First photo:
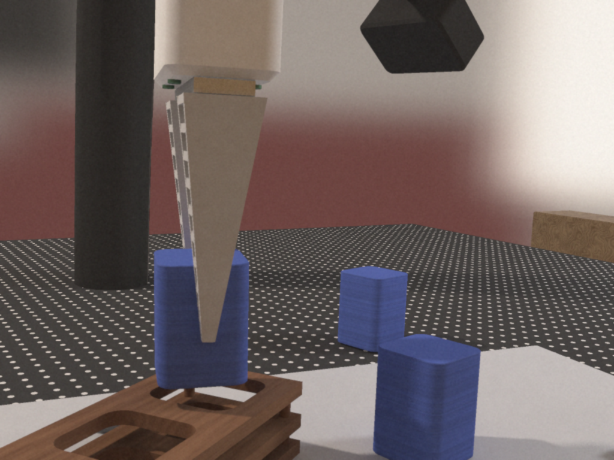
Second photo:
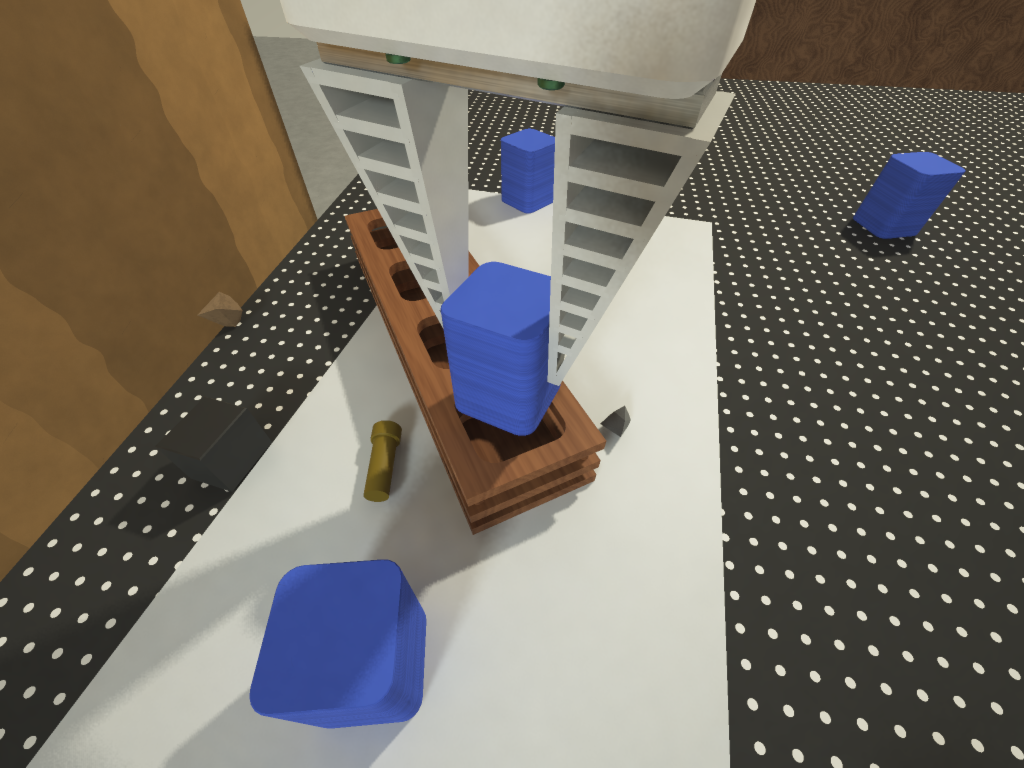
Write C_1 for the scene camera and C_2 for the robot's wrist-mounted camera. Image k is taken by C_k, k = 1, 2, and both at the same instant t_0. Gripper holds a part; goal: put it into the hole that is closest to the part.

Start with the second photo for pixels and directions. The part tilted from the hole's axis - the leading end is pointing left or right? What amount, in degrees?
0°
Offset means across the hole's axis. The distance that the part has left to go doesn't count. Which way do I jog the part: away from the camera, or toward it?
toward
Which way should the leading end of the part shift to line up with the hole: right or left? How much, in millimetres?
Right, 0.1 mm
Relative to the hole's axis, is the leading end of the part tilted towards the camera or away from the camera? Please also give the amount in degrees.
Towards, 1°
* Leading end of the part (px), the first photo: (200, 372)
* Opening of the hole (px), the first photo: (208, 389)
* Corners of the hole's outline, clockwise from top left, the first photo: (141, 395), (194, 368), (272, 383), (225, 413)
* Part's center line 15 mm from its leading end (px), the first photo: (200, 337)
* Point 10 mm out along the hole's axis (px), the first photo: (209, 366)
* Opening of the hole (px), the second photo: (509, 414)
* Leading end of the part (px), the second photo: (508, 393)
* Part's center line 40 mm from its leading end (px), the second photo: (507, 317)
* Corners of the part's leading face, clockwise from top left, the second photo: (491, 353), (564, 379), (529, 441), (449, 408)
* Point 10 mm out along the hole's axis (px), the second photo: (509, 399)
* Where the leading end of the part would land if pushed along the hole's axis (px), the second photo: (508, 405)
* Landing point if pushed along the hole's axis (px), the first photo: (199, 391)
